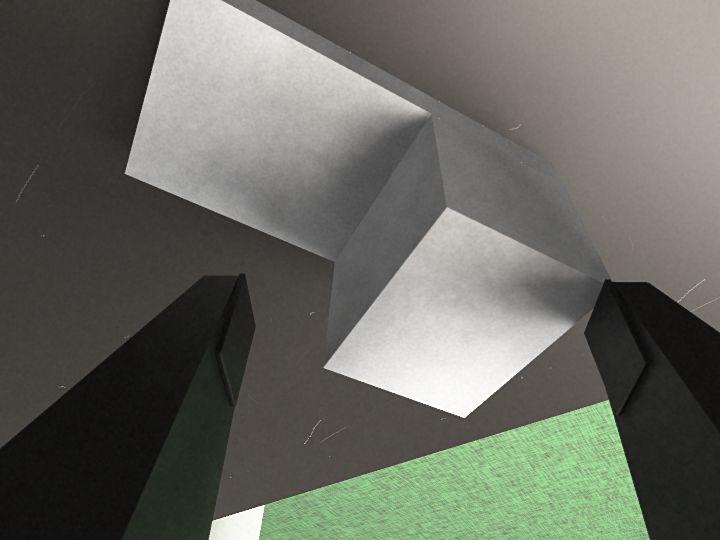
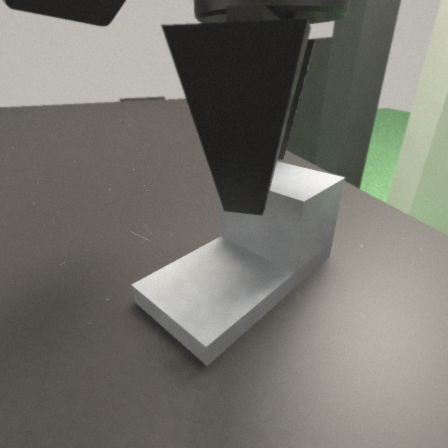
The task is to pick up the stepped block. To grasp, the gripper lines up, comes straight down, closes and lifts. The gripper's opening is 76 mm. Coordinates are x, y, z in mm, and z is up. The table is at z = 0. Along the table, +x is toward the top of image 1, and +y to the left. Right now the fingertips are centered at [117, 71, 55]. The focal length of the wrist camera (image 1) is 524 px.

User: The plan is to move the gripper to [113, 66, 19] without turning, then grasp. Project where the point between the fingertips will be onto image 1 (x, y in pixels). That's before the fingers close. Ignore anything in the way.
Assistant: [431, 225]

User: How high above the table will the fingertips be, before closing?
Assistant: 19 mm

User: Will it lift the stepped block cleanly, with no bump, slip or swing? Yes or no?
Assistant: Yes
